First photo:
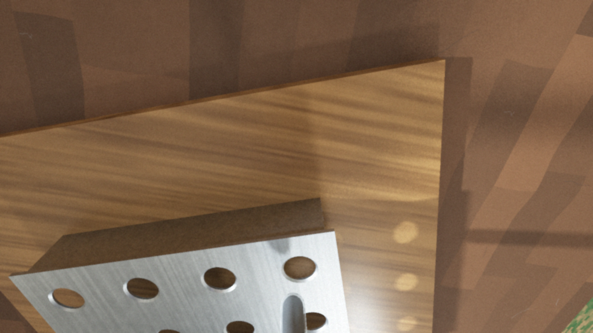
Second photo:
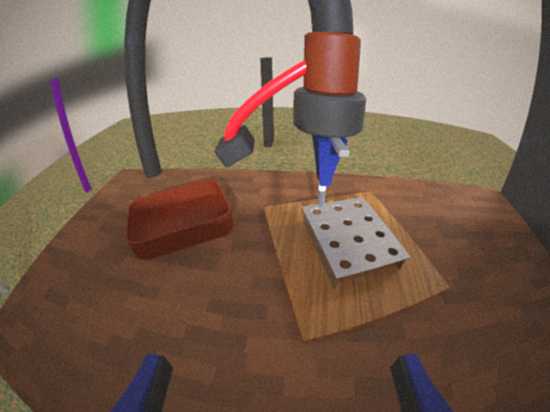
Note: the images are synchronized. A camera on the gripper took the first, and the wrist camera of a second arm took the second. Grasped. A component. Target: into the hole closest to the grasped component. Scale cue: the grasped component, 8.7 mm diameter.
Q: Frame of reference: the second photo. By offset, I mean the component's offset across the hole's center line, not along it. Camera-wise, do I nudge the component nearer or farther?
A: farther
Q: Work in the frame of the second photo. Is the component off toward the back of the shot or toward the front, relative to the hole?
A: Toward the front
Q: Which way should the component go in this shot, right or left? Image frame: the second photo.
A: It should go left.
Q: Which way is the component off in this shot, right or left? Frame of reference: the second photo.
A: It's off to the right.
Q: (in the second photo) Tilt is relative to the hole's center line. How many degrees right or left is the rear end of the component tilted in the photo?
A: 1.5° left.
